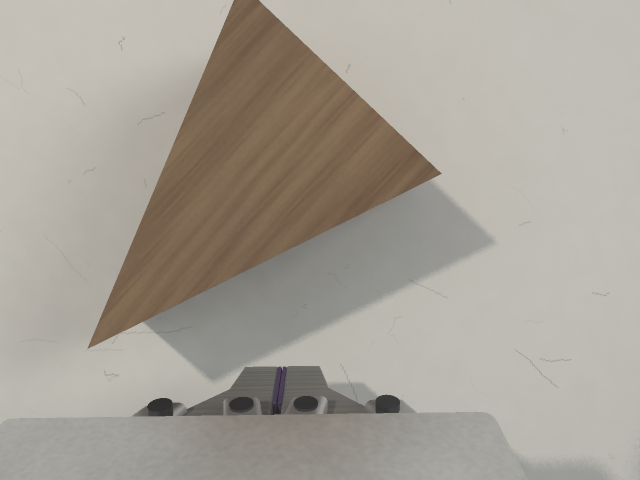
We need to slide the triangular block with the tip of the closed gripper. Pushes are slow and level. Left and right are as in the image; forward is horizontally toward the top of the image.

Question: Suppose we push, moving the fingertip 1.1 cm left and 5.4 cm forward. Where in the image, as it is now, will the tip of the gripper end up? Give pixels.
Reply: [234, 149]

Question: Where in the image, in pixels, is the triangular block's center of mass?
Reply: [265, 177]

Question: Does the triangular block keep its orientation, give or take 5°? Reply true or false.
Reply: false

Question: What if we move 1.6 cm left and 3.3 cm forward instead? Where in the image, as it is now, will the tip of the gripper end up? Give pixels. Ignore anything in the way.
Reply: [208, 244]
